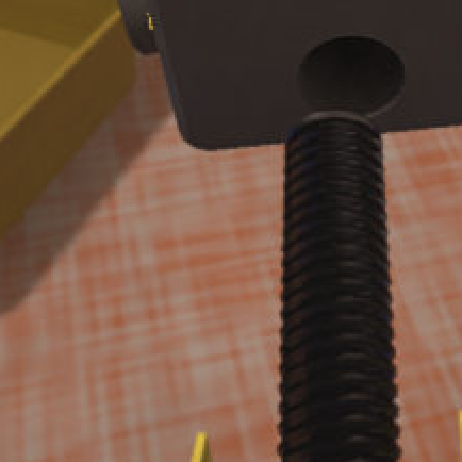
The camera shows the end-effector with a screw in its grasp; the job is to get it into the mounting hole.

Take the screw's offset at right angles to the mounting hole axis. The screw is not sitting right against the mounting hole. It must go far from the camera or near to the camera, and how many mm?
Near to the camera, by 0.8 mm.

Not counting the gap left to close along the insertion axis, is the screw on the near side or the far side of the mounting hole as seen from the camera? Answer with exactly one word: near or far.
far

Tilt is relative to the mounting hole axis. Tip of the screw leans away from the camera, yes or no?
No

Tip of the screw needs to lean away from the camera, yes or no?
Yes

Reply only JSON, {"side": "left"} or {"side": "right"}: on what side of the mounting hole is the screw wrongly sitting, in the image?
{"side": "left"}

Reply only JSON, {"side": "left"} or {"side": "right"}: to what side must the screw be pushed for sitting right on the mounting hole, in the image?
{"side": "right"}
